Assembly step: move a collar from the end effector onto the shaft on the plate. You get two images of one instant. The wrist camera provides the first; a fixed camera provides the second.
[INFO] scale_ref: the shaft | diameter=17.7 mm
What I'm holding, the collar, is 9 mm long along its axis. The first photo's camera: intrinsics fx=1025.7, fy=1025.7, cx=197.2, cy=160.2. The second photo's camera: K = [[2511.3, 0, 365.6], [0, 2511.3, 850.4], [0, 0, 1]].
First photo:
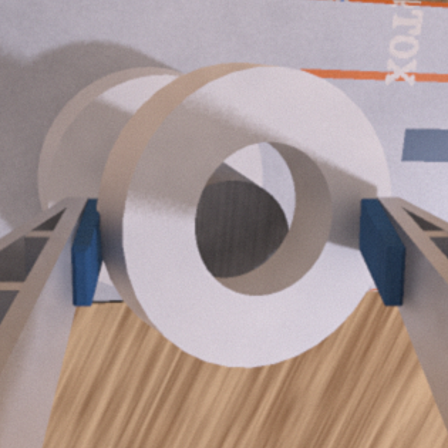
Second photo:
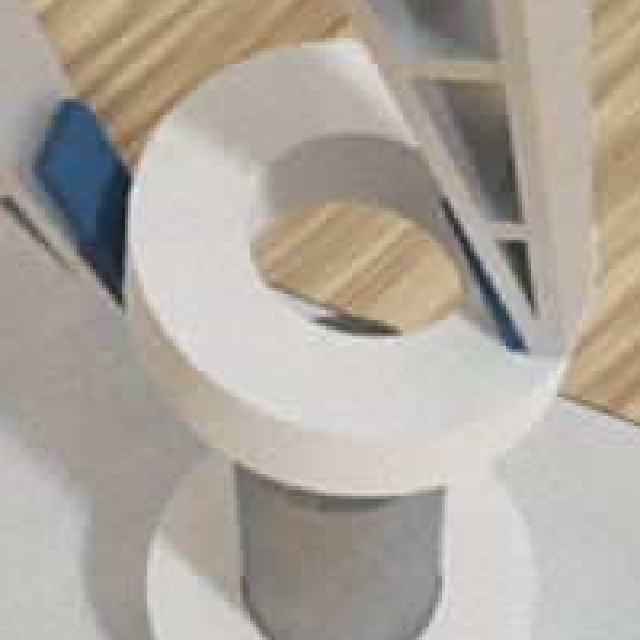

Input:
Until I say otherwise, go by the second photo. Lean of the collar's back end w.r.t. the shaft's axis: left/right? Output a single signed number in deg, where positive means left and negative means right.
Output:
-8
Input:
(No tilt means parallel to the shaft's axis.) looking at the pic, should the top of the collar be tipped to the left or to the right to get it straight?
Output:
left
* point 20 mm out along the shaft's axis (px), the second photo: (339, 276)
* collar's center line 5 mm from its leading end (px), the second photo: (358, 261)
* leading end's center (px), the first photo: (231, 206)
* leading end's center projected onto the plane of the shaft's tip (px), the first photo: (217, 195)
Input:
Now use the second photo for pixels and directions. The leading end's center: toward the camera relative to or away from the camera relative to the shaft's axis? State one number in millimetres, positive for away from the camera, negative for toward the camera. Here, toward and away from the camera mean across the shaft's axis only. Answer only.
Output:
7
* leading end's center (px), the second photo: (350, 298)
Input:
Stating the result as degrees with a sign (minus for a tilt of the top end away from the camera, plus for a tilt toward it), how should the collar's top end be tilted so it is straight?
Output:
+2°
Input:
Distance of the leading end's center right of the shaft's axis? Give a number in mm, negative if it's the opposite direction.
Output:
1
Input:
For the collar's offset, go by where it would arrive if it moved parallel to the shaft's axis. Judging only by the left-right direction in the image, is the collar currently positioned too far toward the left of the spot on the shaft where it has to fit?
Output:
No
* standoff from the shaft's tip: 5 mm
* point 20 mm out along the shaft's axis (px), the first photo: (289, 300)
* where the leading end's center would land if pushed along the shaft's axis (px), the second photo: (350, 333)
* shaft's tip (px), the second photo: (340, 412)
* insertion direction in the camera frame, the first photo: [-0.32, -0.23, 0.92]
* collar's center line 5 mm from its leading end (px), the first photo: (250, 213)
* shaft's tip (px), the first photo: (227, 246)
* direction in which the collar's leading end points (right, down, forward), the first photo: [-0.43, -0.14, 0.89]
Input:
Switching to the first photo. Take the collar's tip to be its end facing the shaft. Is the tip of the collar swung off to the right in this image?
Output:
No.
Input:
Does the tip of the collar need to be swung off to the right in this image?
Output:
Yes.
